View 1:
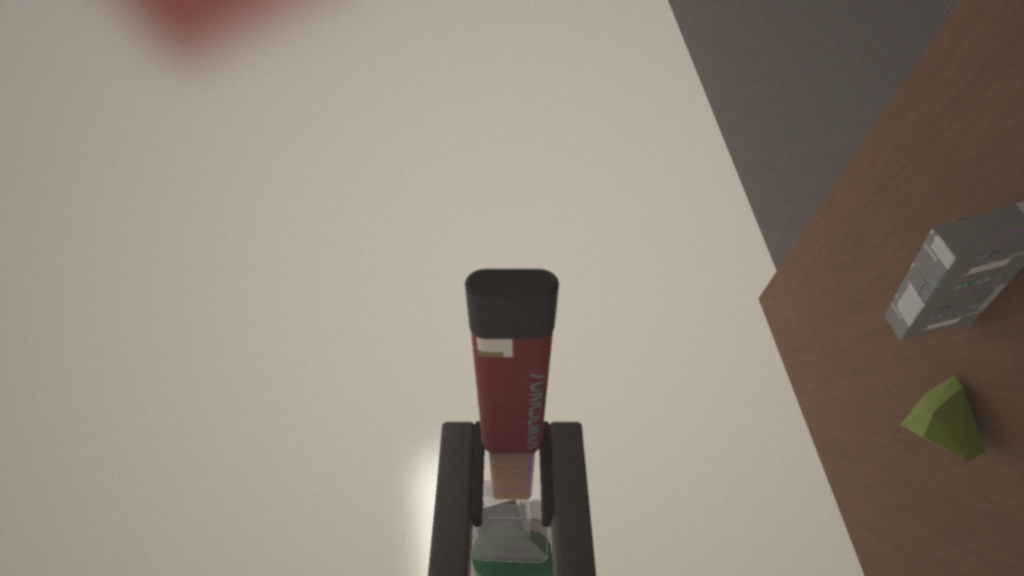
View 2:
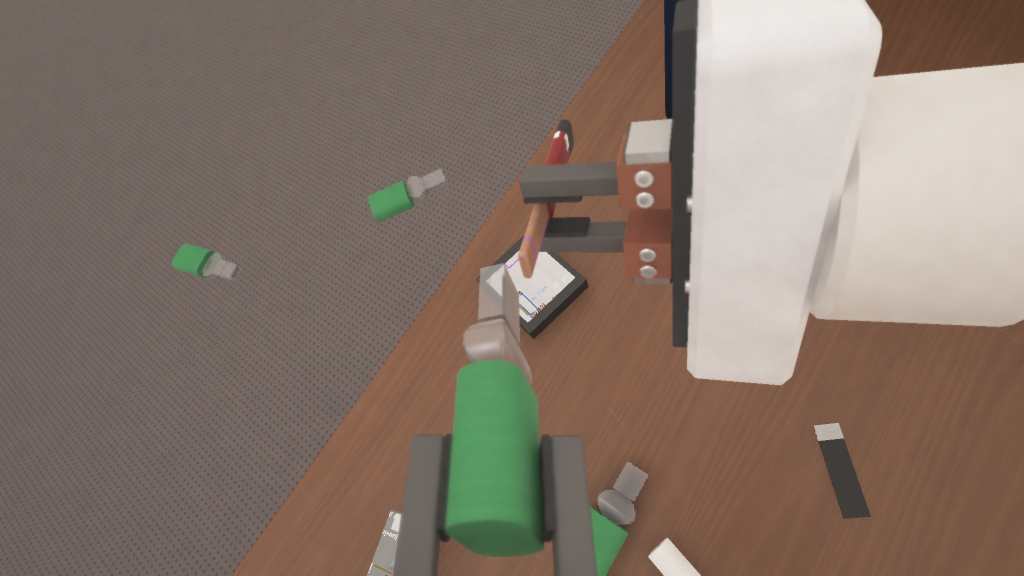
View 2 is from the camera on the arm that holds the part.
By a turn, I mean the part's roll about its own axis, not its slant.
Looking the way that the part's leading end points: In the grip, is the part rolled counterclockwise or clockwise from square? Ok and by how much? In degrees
Counterclockwise, 19 degrees
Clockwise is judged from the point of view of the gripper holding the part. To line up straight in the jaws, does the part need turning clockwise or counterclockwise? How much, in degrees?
Clockwise, 19 degrees
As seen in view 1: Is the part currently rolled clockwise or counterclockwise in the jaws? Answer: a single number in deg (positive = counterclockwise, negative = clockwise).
-19
